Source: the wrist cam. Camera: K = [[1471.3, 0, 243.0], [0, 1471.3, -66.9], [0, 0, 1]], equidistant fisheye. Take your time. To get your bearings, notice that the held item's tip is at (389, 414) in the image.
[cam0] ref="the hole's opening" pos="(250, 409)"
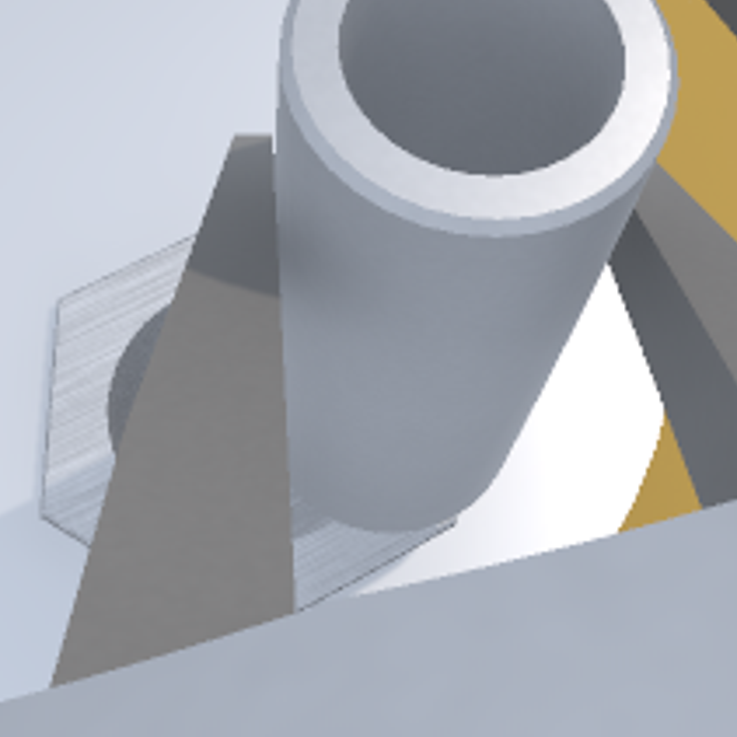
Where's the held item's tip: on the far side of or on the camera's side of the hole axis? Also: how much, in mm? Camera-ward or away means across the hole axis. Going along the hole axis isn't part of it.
1 mm to the camera's side
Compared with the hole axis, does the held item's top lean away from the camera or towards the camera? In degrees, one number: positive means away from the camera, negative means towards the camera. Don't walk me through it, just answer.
0
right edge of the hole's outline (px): (392, 427)
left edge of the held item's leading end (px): (266, 398)
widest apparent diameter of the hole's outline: 286 px
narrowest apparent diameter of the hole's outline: 263 px
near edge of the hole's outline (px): (228, 544)
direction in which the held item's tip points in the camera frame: [0.00, 0.62, 0.79]
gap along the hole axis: 7 mm
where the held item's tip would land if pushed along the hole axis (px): (383, 436)
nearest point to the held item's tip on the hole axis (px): (250, 386)
